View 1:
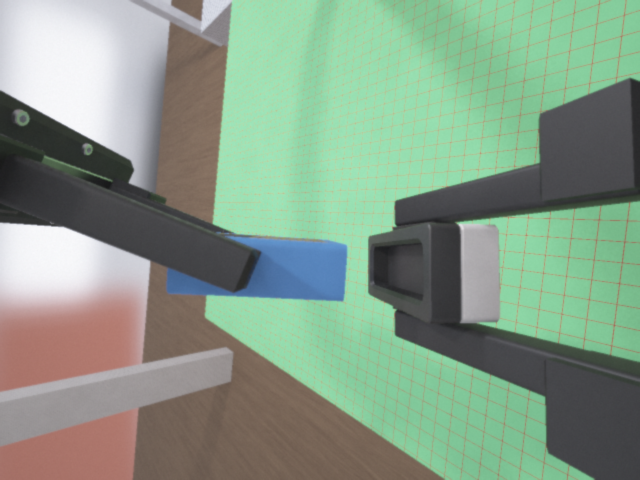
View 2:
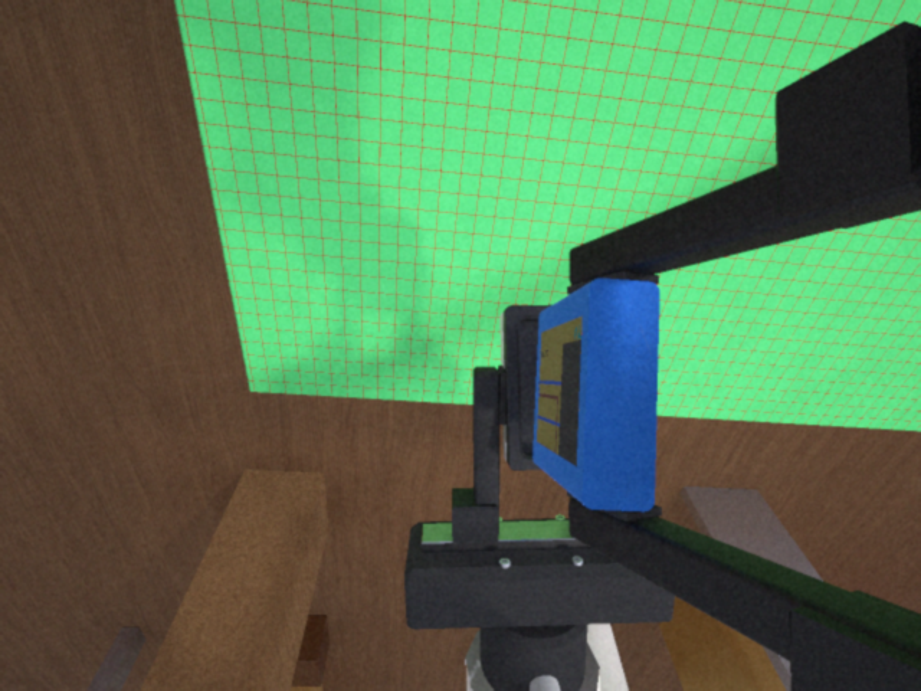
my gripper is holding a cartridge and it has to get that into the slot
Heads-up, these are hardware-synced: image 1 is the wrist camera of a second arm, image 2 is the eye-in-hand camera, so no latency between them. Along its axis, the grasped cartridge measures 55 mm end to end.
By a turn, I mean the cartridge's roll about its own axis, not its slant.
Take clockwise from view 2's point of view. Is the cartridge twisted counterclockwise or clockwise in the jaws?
clockwise
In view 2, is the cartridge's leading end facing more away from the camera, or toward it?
away
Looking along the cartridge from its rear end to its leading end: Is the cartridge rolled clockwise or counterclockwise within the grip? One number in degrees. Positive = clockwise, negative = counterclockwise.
+3
